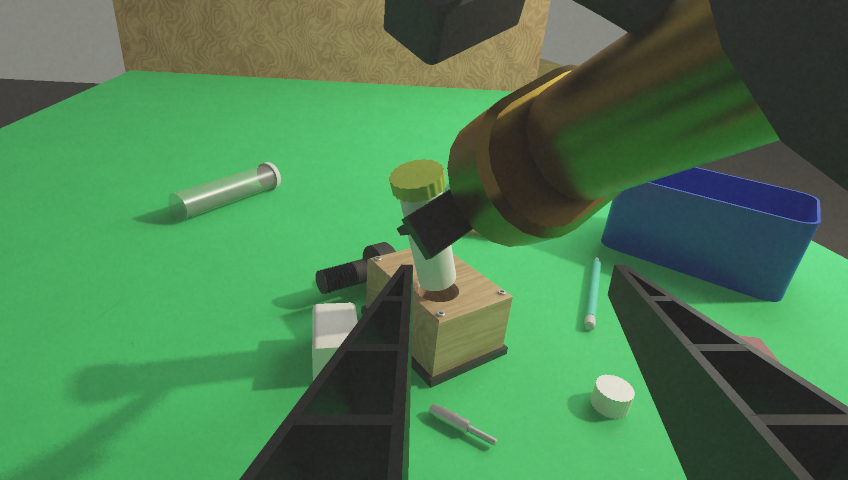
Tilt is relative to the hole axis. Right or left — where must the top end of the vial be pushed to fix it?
It must be pushed to the right.
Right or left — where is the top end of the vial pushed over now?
It is pushed over to the left.
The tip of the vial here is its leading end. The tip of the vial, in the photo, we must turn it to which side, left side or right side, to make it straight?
left
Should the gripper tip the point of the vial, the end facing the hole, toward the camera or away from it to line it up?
Toward the camera
